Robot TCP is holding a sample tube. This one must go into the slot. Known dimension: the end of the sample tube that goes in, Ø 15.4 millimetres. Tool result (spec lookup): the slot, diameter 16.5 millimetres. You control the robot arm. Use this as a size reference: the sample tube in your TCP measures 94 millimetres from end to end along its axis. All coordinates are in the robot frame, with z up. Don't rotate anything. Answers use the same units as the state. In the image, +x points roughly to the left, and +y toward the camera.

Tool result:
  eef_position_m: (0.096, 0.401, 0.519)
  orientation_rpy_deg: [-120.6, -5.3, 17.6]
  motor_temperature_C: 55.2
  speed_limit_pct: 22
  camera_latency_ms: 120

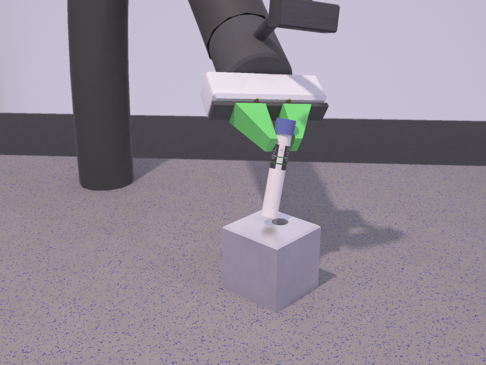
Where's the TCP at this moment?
(0.096, 0.401, 0.519)

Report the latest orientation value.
[-120.6, -5.3, 17.6]
